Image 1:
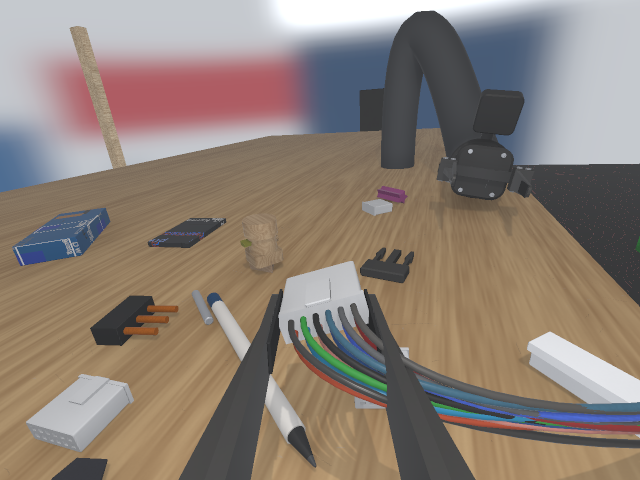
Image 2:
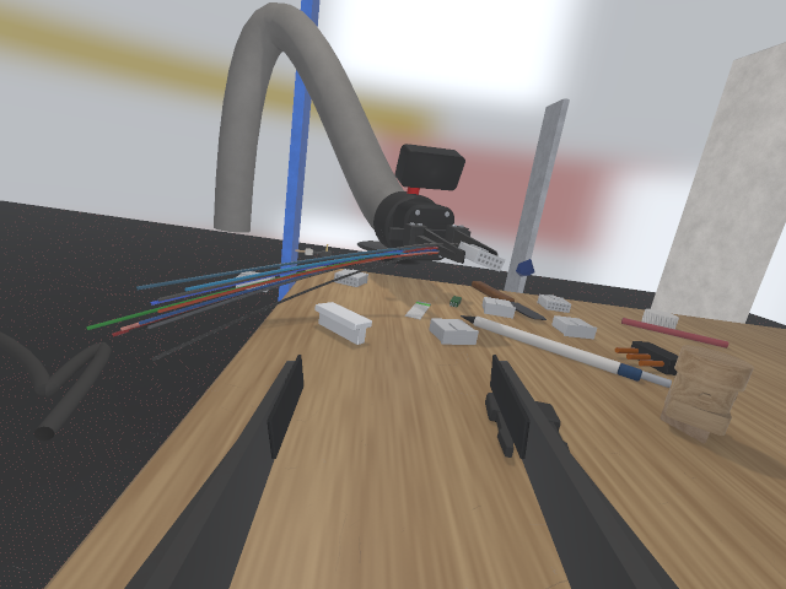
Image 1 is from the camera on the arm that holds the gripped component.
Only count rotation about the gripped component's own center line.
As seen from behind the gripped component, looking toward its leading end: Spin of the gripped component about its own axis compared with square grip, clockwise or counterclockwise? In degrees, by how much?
Counterclockwise, 17°
